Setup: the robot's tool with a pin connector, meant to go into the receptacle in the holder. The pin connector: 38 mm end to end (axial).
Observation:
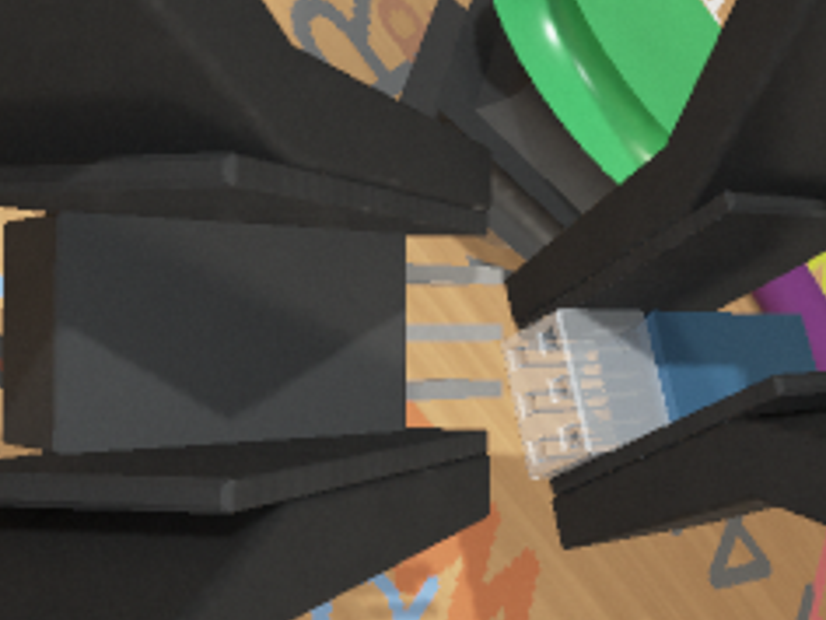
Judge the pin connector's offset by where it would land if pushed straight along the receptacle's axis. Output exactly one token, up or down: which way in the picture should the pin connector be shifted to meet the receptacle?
down
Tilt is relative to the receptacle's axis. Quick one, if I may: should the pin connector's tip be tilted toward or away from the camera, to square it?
Away
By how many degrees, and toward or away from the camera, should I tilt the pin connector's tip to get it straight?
2 degrees, away from the camera.
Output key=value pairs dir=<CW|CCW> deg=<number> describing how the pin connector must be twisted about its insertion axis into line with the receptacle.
dir=CCW deg=19
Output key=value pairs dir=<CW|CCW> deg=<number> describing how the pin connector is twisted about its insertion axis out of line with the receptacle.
dir=CW deg=19
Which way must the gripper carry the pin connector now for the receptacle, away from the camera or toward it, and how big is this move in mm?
Away from the camera, 5.8 mm.
